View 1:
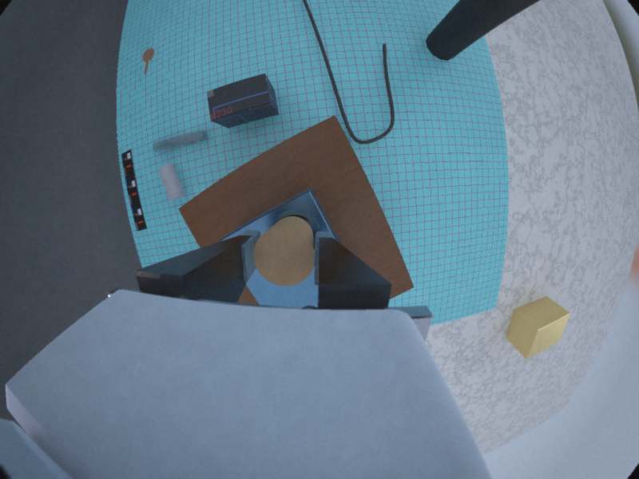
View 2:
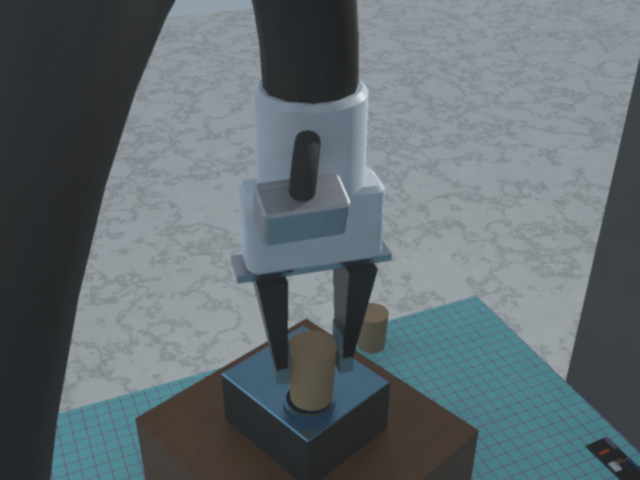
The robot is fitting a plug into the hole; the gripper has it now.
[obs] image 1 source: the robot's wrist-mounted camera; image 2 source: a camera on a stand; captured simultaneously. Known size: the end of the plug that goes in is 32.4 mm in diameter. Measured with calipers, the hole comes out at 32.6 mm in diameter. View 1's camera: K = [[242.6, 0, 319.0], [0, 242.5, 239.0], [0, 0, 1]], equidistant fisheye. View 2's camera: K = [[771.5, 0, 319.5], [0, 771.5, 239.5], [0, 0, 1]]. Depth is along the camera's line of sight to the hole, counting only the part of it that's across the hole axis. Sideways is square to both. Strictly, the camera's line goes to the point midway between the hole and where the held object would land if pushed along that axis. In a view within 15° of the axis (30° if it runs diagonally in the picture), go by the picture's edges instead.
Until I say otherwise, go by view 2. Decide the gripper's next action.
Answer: Shift the plug 1.8 mm to the left. Then push it straight in.
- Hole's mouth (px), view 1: (295,236)
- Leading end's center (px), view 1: (292,236)
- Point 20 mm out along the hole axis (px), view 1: (292,244)
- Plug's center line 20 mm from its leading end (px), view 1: (289,244)
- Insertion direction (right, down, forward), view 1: [0.00, -0.27, 0.96]
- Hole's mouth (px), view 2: (308,397)
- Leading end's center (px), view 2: (311,395)
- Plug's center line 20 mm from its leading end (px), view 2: (311,374)
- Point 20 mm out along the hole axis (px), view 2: (308,376)
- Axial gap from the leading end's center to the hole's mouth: 2.1 mm
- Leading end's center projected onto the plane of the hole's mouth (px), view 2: (311,397)
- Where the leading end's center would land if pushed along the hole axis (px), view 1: (292,235)
